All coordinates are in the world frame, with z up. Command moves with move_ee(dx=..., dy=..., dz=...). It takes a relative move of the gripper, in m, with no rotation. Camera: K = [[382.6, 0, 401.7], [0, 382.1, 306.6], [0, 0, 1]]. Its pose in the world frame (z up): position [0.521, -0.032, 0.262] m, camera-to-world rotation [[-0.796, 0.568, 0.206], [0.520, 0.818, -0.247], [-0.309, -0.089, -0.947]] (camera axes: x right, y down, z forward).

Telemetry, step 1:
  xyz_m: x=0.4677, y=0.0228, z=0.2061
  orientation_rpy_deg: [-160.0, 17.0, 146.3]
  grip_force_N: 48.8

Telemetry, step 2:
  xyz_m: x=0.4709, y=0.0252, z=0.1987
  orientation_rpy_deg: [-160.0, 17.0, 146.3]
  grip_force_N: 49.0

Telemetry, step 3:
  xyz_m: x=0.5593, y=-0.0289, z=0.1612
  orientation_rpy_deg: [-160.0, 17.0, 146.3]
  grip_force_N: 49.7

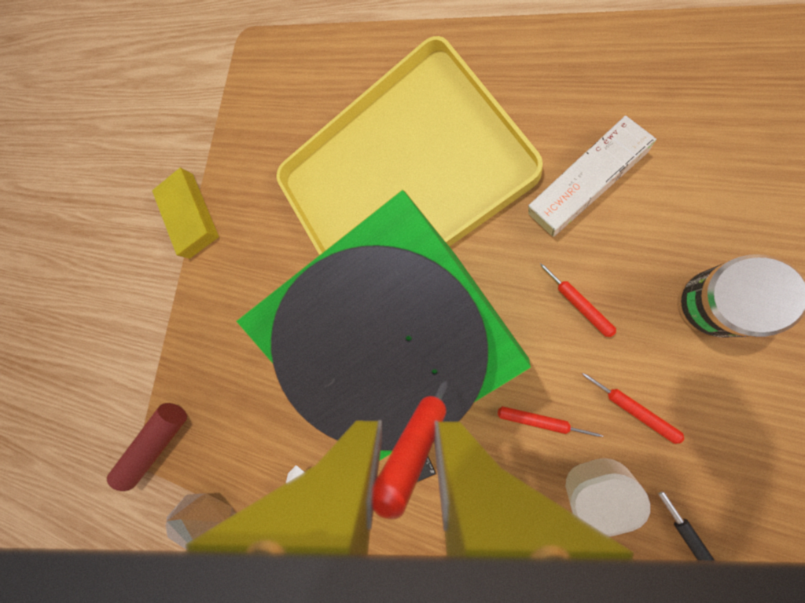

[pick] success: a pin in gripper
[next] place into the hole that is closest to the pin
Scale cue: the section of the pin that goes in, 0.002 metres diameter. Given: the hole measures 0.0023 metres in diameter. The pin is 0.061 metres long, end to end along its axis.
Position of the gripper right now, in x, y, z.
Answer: x=0.5593, y=-0.0289, z=0.1612

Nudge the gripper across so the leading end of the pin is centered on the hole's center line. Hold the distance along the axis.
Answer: move_ee(dx=0.0041, dy=-0.0009, dz=0.0004)
